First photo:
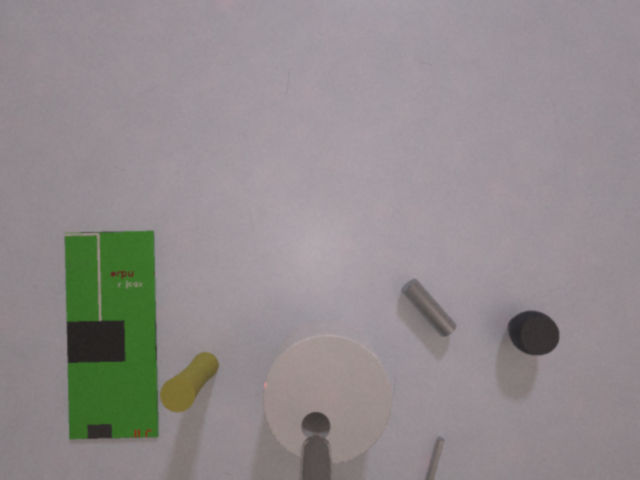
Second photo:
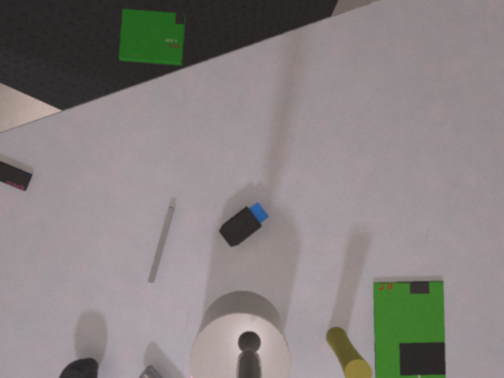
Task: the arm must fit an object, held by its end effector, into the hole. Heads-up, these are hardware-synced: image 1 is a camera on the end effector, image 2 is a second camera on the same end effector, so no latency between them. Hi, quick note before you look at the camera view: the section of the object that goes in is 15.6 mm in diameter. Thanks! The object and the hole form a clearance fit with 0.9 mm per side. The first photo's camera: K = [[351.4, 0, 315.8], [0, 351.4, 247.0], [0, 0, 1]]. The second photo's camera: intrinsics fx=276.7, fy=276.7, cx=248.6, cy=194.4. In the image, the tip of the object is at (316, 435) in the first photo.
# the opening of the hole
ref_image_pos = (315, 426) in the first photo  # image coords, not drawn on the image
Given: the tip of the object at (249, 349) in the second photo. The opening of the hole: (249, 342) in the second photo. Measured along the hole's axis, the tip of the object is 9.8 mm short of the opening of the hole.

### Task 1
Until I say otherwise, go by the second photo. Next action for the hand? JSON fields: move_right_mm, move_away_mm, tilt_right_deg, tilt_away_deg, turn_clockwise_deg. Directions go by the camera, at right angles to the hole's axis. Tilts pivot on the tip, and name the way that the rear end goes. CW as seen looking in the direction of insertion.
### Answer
{"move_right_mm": 0.2, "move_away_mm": 0.0, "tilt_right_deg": 0, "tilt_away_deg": 0, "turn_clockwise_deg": 0}
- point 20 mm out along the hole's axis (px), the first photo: (315, 445)
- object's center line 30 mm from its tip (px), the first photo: (316, 469)
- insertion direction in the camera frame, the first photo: [0.00, 0.00, 1.00]
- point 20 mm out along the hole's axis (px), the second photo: (249, 358)
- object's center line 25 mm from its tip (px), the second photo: (249, 372)
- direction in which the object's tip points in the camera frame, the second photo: [0.00, 0.00, 1.00]
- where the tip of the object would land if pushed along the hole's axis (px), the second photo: (249, 342)
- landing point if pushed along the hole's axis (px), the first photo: (316, 426)
